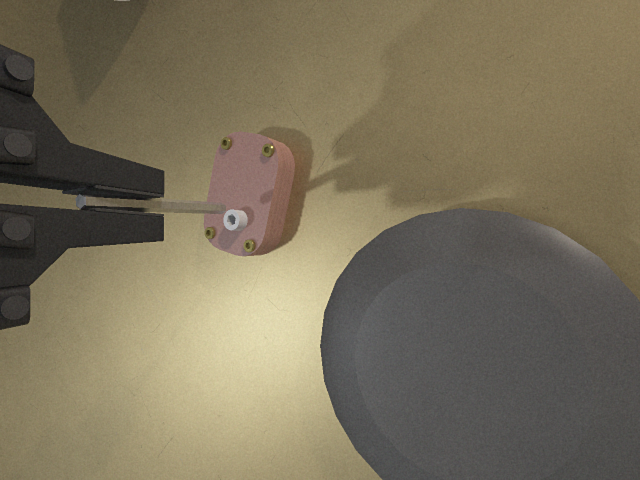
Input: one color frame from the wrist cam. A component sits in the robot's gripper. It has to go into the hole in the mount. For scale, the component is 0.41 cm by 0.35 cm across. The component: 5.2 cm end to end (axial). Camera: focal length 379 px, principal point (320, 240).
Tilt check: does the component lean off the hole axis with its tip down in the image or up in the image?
Up
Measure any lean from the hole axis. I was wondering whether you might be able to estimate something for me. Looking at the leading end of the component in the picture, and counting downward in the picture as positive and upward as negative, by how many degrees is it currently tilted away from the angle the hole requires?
-1.8°
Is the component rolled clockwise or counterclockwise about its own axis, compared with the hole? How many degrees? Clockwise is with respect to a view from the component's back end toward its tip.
Hard to tell from this view: probably between 5.0 degrees counterclockwise and 34.0 degrees counterclockwise. I'd look again from closer, or from another side.
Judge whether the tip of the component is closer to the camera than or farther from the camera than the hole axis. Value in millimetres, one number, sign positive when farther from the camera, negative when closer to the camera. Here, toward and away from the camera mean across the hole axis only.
-2.3
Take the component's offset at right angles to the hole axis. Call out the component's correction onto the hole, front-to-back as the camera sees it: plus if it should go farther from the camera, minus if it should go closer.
+2.3 mm
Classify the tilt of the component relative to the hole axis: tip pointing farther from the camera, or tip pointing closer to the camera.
Farther
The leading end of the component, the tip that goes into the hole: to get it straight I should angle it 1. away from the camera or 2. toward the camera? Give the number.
2
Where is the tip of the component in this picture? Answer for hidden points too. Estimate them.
(222, 208)
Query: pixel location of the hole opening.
(231, 219)
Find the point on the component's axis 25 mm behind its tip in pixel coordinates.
(168, 205)
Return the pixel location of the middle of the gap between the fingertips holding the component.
(146, 207)
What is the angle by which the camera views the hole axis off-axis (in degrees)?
41.7
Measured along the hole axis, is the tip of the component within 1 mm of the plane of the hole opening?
No
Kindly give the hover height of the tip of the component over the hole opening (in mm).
7.6
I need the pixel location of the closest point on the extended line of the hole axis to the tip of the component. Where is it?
(216, 219)
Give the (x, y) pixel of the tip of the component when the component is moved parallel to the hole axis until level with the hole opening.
(236, 209)
